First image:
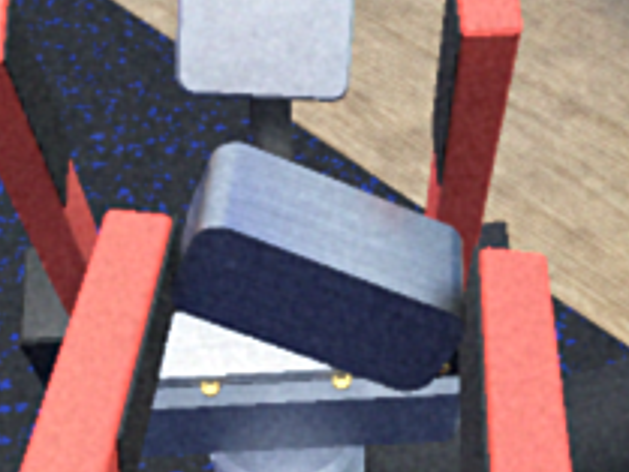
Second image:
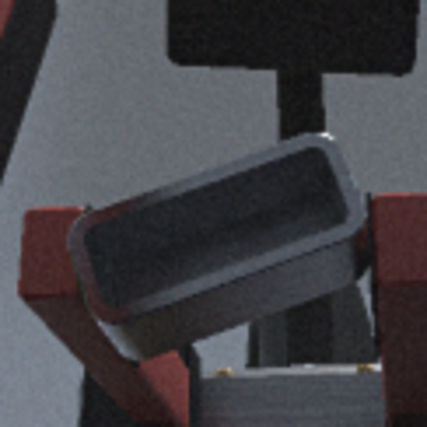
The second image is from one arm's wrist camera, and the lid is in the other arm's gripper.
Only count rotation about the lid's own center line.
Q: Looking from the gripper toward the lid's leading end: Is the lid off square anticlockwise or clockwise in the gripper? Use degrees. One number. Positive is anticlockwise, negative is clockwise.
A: -19

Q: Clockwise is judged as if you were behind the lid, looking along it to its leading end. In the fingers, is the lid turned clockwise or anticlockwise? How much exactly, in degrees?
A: 19° clockwise

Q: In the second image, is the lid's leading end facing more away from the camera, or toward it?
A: Toward

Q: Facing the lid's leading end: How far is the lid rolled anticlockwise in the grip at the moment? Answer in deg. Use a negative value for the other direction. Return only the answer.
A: +19

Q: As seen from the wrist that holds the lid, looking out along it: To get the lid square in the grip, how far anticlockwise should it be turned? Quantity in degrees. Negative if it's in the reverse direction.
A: +19
